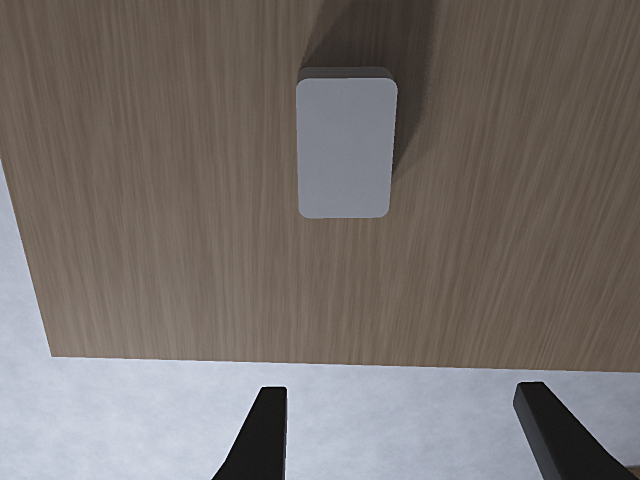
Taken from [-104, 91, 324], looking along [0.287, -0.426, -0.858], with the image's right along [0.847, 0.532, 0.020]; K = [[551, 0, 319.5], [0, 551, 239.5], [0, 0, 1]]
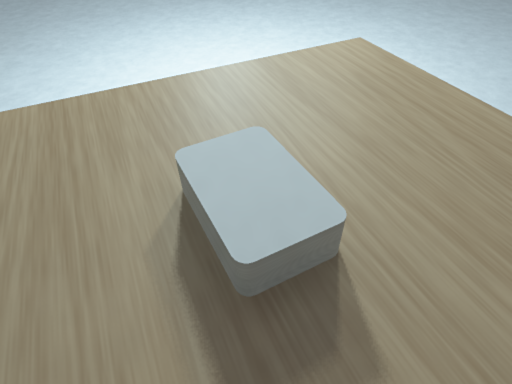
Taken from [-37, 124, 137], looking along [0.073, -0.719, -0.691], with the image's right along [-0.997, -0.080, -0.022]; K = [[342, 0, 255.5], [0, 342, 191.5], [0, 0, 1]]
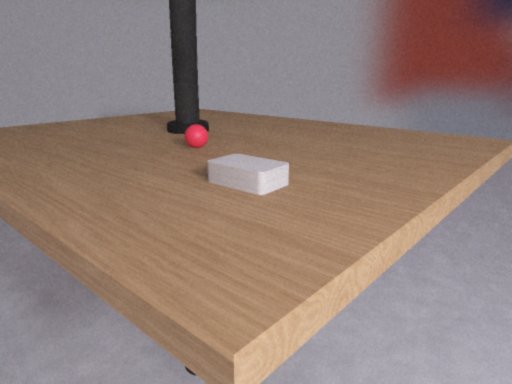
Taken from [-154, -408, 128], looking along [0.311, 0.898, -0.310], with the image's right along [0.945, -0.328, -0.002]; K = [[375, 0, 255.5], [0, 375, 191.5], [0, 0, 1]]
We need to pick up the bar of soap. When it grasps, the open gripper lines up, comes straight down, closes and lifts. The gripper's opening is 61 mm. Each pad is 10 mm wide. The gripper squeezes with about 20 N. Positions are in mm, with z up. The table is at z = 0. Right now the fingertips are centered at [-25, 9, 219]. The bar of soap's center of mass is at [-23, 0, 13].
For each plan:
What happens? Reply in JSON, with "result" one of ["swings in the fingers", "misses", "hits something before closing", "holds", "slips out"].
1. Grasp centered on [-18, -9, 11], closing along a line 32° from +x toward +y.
{"result": "holds"}
